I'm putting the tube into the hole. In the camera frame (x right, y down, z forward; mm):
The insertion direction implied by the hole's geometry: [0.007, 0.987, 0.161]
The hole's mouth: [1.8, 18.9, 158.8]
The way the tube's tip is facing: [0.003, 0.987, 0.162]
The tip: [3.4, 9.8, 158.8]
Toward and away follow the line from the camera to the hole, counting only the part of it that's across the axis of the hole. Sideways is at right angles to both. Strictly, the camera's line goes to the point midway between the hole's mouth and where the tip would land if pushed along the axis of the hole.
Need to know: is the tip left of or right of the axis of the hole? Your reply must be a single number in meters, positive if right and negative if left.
0.002
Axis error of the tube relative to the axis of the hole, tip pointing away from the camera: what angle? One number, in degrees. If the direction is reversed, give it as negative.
0
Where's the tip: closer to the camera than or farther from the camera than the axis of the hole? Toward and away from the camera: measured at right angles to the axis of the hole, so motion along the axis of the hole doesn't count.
Farther
